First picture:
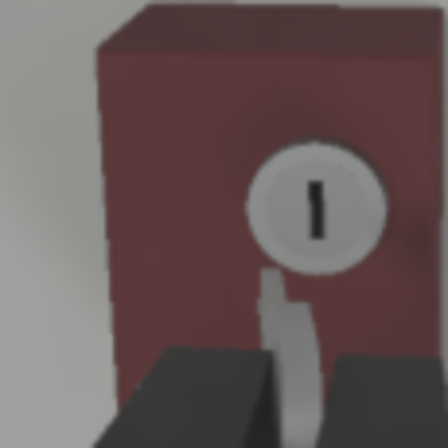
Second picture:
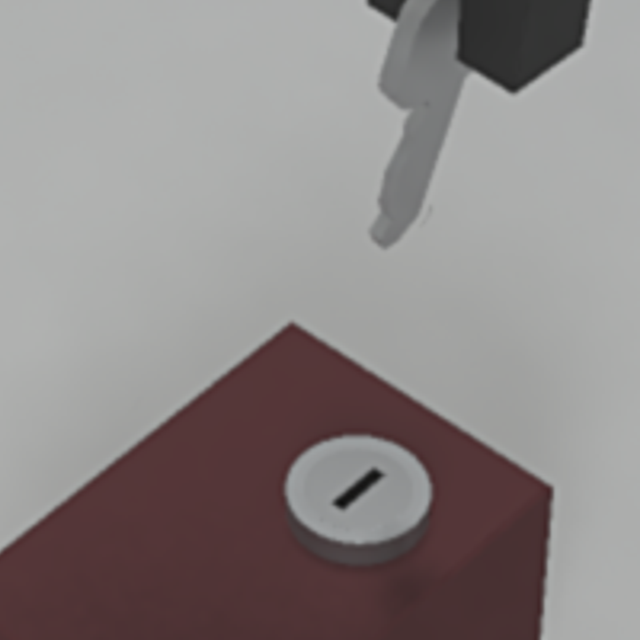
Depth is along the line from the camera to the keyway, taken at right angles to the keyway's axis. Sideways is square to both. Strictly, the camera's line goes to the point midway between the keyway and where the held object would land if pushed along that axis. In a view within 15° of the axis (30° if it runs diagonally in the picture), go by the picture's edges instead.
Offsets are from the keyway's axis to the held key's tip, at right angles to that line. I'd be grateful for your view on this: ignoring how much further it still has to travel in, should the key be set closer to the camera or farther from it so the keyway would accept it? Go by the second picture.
closer

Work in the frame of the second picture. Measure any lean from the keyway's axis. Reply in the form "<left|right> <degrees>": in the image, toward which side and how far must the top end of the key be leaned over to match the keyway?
left 11.0

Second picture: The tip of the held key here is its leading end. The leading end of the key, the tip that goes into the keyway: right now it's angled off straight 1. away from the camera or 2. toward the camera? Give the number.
1

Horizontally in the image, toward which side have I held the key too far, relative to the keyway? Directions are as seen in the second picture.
The right.

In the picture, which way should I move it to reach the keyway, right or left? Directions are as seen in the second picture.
left
